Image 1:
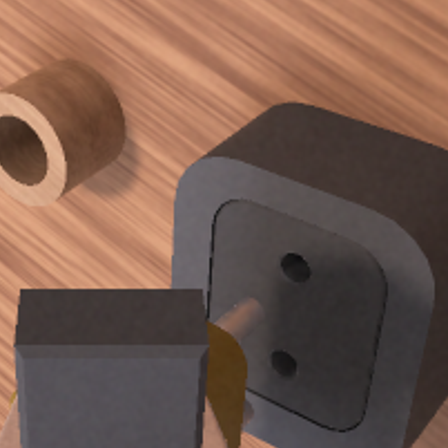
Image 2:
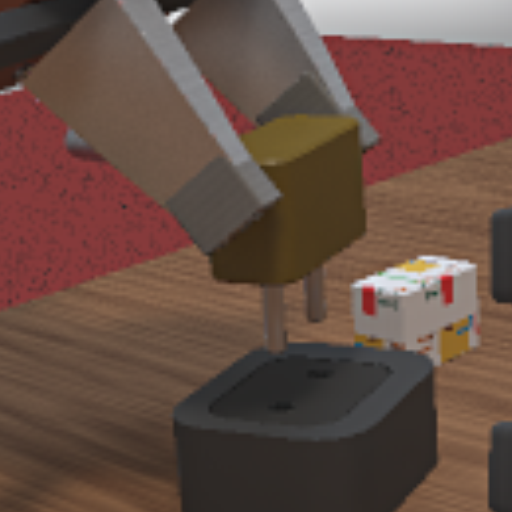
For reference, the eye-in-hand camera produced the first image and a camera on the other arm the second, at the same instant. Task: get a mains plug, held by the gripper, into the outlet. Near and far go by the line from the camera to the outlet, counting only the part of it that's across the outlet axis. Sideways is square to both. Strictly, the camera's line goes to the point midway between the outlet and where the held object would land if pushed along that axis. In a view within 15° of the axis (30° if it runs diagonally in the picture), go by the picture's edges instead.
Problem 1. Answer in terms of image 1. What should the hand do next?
It's lined up and straight, so push it straight in.

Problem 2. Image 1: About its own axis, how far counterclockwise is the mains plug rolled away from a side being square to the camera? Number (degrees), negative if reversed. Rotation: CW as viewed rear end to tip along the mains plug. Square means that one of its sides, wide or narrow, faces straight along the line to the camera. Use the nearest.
29
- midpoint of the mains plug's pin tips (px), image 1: [248, 359]
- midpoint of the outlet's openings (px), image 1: [288, 318]
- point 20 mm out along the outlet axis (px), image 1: [217, 389]
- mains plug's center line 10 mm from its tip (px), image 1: [210, 396]
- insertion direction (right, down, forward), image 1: [0.61, -0.45, 0.65]
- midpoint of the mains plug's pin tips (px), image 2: [297, 335]
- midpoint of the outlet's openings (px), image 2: [301, 389]
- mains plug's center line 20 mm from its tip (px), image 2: [290, 239]
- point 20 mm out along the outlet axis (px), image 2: [294, 296]
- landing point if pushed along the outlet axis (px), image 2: [301, 389]
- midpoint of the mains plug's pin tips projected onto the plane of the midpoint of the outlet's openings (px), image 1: [288, 319]
